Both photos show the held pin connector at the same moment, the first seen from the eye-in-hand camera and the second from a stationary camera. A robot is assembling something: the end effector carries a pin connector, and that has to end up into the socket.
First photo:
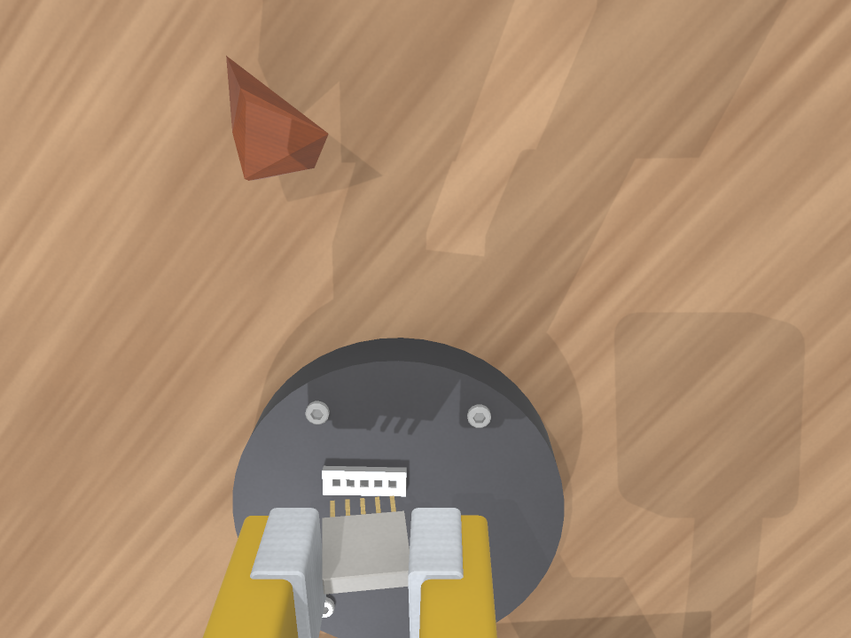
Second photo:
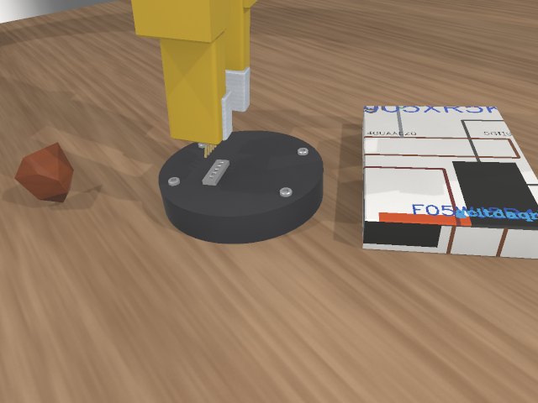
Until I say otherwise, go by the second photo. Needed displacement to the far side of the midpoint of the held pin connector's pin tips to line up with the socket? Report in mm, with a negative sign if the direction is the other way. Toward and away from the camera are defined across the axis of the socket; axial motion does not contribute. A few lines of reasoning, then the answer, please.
The second photo: tip at (210, 151), socket at (216, 170)
The first photo: tip at (362, 499), socket at (364, 483)
Let g be the gap along the axis, d the offset away from the second photo's camera, and s the offset to the right in the second photo
s ≈ -1.3 mm
In the second photo it looks 9.2 mm out along the axis: 0.86 g + 0.5 d = 9.2
In the first photo it looks 0.2 mm across the axis (right is positive): 0.83 d + 0.56 s = 0.2
Solving: g = 10.0 mm, d = 1.1 mm
So: -1.1

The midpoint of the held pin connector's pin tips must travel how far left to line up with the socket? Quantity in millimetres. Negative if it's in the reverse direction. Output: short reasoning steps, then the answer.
Tip at (210, 151), socket at (216, 170)
Gap along the axis ≈ 10.0 mm
Pushed straight in, it lands at (213, 169)
Its miss has a component of 2.6 px left
Scale that way ≈ 1.99 px/mm
Offset = 2.6 / 1.99 = 1.3 mm
So: -1.3

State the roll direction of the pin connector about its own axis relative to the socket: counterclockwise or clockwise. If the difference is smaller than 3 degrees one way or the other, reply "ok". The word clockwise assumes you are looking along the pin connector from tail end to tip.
ok

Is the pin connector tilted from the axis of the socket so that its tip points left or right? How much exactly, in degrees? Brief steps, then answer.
Tip at (210, 151)
10 mm back along its center line: (211, 133)
If it were straight, that would be at (207, 133)
The difference has a component of 4.3 px right
At about 2.08 px/mm, that's 4.3 / 2.08 = 2.1 mm
Its tail end leans asin(2.1 / 10) = 12° that way, so its tip points left
So: 12 degrees left
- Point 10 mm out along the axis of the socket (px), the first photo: (360, 505)
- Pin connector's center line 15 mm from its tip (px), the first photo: (365, 546)
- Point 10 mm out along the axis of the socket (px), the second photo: (213, 152)
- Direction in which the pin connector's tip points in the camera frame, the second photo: [-0.13, 0.85, 0.51]
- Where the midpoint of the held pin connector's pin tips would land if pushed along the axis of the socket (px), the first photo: (366, 477)

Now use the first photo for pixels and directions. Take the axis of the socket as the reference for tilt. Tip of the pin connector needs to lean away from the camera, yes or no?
Yes

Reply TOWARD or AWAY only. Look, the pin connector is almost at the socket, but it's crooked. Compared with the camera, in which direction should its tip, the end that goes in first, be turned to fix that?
AWAY
